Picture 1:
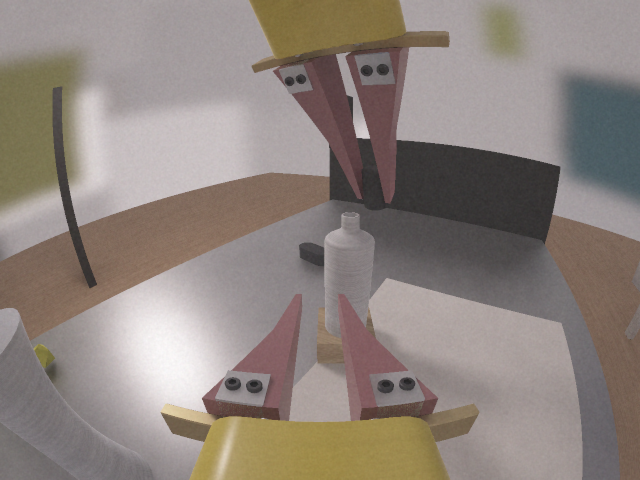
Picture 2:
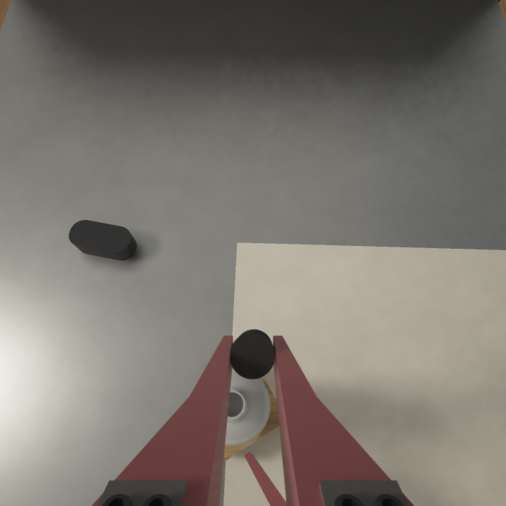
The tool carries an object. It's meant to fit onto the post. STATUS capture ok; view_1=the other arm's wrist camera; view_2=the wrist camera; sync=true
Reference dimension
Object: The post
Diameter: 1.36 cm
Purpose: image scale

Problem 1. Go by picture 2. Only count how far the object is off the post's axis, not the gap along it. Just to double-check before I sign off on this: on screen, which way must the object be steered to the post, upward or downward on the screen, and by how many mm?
Downward, 26 mm

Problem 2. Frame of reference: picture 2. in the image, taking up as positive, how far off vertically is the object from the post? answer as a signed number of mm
+26 mm

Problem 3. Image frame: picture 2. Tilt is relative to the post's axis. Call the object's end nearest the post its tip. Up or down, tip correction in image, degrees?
Down 14°

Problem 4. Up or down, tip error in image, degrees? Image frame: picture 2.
Up 14°

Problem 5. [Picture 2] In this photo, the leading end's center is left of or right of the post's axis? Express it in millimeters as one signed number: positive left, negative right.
-11

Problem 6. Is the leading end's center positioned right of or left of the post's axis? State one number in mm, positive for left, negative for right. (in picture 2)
-11
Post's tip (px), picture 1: (350, 214)
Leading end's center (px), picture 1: (376, 205)
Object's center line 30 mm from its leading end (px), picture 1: (374, 170)
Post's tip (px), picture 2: (231, 404)
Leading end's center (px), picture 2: (253, 348)
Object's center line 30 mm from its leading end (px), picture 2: (252, 355)
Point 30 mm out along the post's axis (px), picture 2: (227, 403)
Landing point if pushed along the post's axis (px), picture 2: (253, 349)
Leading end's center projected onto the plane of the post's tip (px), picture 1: (375, 208)

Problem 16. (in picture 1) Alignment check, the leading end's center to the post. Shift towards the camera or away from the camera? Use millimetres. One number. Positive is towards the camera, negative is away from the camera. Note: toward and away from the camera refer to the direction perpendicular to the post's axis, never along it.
20

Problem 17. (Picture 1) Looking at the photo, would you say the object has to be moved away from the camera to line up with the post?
No
